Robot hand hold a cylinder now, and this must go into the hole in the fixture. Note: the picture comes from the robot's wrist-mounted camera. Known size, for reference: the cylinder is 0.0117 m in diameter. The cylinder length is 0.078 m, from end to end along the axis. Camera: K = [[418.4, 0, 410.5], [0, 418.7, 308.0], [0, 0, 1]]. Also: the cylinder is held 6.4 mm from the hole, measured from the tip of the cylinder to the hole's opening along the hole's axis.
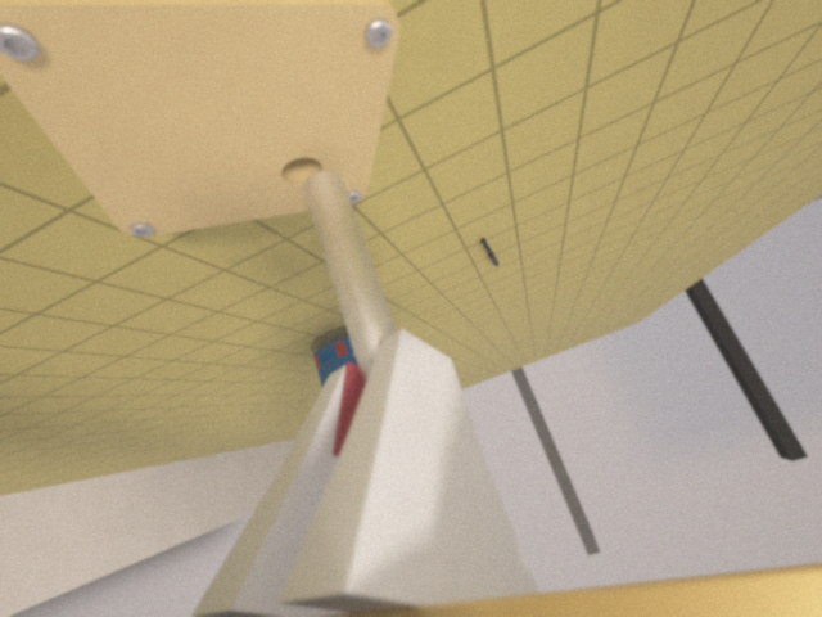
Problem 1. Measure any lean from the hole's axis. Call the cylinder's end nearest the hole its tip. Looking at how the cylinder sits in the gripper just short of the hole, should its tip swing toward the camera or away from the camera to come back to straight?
Its tip should swing 3° toward the camera.
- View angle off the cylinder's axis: 52 degrees
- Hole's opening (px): (302, 171)
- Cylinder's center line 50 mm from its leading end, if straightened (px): (375, 344)
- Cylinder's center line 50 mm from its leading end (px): (375, 341)
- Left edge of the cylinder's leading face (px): (303, 190)
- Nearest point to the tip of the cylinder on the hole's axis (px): (307, 189)
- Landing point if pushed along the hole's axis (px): (317, 167)
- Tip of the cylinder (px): (323, 185)
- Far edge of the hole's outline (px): (306, 183)
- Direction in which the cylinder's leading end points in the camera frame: [-0.33, -0.88, 0.33]
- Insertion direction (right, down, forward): [-0.33, -0.90, 0.28]
